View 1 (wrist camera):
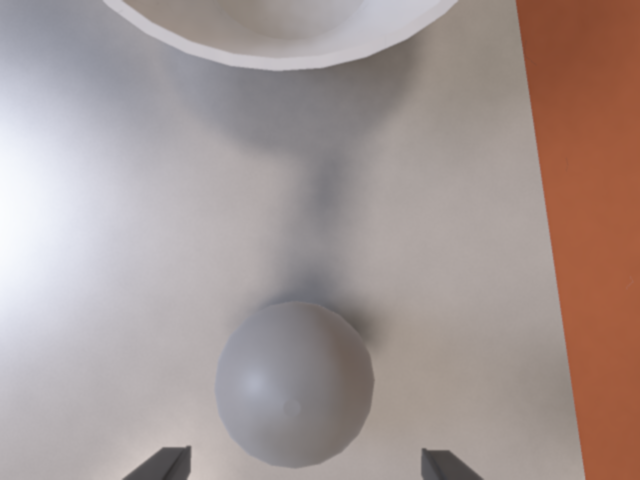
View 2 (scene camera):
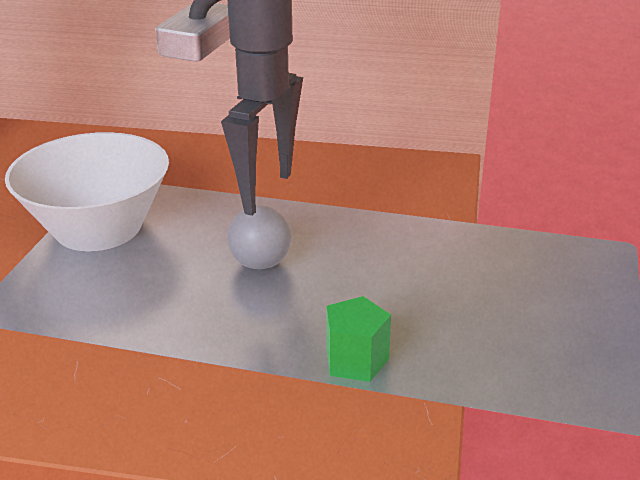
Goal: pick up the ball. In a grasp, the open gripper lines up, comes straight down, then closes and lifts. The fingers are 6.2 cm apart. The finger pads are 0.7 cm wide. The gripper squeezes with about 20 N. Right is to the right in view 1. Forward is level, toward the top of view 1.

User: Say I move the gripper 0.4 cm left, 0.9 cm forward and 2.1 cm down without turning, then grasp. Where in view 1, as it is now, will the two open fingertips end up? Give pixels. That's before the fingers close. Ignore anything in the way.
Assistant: [197, 398] and [393, 401]

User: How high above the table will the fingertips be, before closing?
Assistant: 5.1 cm

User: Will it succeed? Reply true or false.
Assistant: false

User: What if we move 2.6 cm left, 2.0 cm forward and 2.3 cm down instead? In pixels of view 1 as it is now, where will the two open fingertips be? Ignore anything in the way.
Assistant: [127, 364] and [322, 367]

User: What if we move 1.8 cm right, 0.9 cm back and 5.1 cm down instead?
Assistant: [272, 421] and [435, 423]
